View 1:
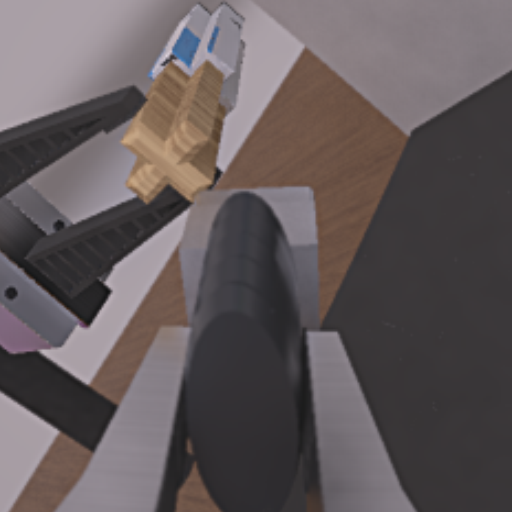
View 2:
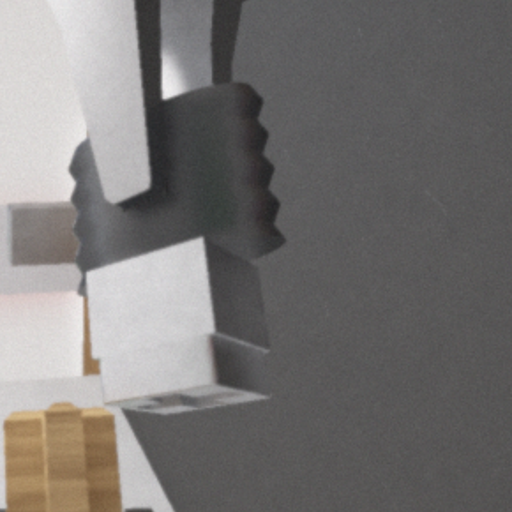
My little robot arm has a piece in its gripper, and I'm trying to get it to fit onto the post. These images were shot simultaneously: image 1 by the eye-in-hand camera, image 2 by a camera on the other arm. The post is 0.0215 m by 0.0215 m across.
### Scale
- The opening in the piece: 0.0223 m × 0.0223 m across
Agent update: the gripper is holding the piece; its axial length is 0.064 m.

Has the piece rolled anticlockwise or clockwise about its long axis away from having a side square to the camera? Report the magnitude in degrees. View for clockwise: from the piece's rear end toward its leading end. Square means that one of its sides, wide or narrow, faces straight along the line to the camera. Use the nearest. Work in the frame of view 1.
anticlockwise, 7°
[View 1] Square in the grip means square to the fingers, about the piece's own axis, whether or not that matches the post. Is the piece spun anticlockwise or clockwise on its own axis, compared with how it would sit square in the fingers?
anticlockwise
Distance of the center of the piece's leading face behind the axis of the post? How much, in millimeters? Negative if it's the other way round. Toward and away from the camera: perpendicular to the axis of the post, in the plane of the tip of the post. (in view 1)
13.9
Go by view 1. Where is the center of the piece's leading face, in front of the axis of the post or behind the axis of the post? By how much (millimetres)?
behind, 13.9 mm
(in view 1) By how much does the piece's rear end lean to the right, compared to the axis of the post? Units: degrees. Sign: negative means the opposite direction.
-1
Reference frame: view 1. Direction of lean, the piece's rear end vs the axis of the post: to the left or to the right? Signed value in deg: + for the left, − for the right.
1
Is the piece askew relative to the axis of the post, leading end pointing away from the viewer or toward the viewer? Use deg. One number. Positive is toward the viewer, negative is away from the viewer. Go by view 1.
1
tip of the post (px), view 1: (165, 166)
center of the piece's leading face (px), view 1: (257, 240)
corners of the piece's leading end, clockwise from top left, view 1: (195, 190), (313, 185), (316, 286), (205, 290)
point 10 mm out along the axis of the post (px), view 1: (159, 183)
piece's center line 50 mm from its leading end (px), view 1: (247, 378)
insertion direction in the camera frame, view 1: [0.03, -0.37, 0.93]
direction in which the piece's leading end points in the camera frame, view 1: [0.05, -0.39, 0.92]
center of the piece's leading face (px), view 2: (188, 401)
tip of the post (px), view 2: (57, 410)
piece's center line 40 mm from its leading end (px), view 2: (167, 220)
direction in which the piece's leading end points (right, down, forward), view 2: [0.06, 0.95, -0.31]
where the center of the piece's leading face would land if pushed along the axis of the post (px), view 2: (188, 404)
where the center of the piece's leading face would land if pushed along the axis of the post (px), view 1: (257, 238)
